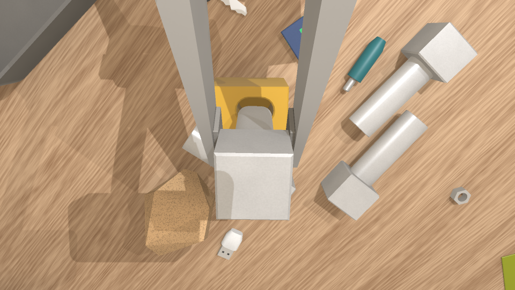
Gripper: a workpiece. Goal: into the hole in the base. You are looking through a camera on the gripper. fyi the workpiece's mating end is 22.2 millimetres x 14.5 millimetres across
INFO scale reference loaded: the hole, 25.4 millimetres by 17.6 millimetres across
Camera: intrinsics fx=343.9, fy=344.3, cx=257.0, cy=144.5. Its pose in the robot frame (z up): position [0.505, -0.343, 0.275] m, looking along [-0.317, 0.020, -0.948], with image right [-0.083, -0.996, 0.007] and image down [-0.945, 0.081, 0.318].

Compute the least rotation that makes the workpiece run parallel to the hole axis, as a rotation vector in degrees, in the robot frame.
[1, 5, 0]
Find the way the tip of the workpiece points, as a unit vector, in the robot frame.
[0.08, -0.01, -1.00]
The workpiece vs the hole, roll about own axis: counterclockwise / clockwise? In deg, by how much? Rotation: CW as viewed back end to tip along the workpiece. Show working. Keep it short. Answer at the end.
Across its tip, its midline runs from (238, 116) to (271, 116)
Matched to the hole, that would run from (238, 116) to (271, 116)
So it's rolled about 0°
So: 0°
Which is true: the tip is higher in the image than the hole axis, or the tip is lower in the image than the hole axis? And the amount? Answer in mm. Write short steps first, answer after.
Tip at (254, 116), hole at (254, 111)
Gap along the axis ≈ 10.9 mm
Pushed straight in, it lands at (254, 112)
Its miss has a component of 1.9 px toward the bottom of the picture
Scale that way ≈ 1.44 px/mm
Offset = 1.9 / 1.44 = 1.3 mm
So: Lower, 1.3 mm
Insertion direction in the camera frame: [-0.01, -0.32, 0.95]
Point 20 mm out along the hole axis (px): (254, 118)
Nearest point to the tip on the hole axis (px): (254, 114)
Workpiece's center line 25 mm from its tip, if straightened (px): (254, 127)
